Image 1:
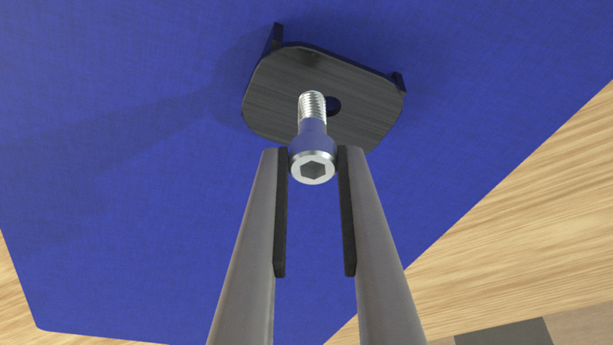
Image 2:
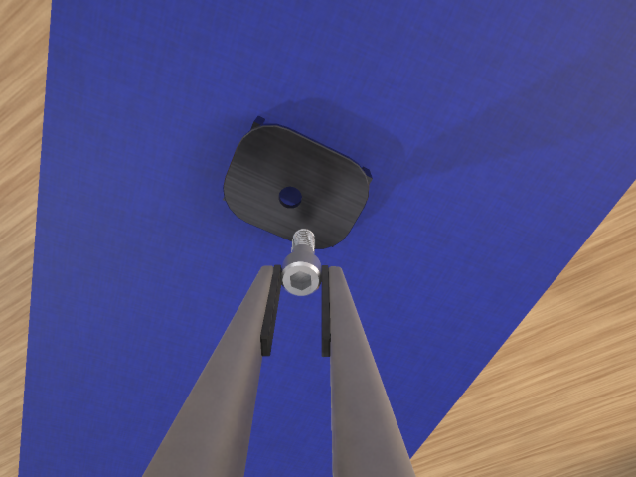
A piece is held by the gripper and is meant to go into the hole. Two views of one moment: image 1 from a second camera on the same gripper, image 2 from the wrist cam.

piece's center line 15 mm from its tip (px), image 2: (302, 259)
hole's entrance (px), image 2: (290, 197)

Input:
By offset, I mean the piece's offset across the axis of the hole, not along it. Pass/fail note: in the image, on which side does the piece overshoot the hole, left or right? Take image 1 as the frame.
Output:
Left

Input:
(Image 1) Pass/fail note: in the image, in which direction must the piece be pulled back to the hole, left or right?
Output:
Right
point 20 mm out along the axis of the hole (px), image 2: (286, 220)
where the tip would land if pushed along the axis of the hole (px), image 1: (311, 78)
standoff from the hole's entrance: 11.0 mm
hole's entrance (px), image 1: (328, 106)
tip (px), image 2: (304, 237)
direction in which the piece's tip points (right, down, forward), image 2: [0.00, -0.46, 0.89]
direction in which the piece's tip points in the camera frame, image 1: [0.00, -0.74, 0.67]
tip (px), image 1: (311, 100)
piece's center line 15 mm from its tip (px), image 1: (312, 135)
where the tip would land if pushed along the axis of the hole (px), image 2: (305, 224)

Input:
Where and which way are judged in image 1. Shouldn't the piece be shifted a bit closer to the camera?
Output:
No

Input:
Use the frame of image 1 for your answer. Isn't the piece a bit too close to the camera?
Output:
Yes
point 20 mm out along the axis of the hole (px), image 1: (330, 148)
